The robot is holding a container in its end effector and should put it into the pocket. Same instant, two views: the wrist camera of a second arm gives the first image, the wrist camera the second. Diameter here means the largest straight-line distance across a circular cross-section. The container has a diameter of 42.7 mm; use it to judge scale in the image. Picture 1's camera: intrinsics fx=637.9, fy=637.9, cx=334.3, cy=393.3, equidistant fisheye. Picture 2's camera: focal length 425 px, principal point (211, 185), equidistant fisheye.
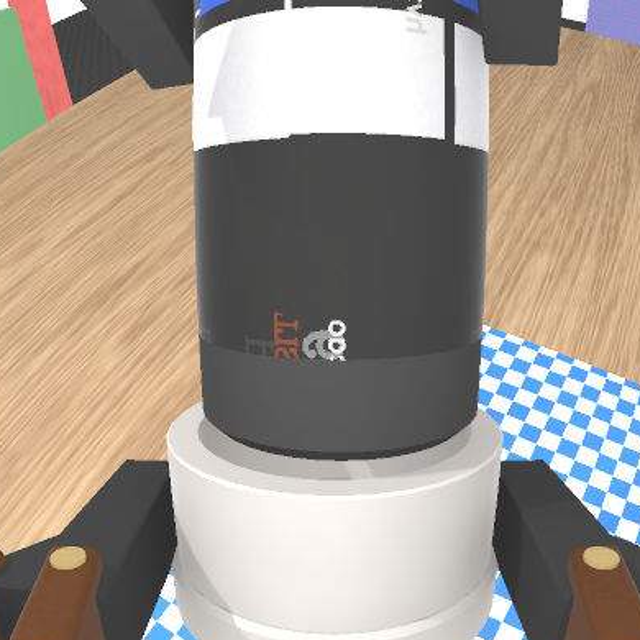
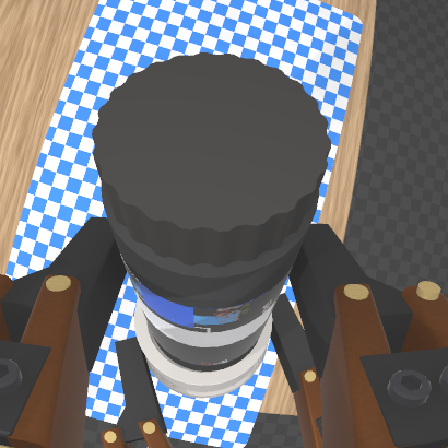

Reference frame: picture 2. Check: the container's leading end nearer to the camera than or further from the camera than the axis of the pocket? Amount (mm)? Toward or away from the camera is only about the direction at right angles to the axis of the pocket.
Nearer, 0.9 mm
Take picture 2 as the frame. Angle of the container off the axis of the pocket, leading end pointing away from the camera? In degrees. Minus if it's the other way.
0
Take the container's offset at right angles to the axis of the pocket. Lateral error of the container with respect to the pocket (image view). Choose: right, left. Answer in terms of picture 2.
Right
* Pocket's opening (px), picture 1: (334, 422)
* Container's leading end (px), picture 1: (340, 412)
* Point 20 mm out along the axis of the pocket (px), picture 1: (334, 298)
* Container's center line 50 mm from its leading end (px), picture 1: (341, 86)
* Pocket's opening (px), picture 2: (203, 317)
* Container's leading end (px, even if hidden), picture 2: (206, 317)
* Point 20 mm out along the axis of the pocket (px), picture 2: (203, 299)
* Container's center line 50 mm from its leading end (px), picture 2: (208, 263)
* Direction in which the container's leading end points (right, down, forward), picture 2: [-0.02, 0.58, 0.82]
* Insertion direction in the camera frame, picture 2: [-0.02, 0.57, 0.82]
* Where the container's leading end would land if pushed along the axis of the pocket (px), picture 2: (206, 319)
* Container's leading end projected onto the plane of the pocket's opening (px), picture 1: (340, 425)
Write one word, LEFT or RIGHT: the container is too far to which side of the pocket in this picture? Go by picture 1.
RIGHT
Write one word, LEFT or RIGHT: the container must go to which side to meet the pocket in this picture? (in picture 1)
LEFT
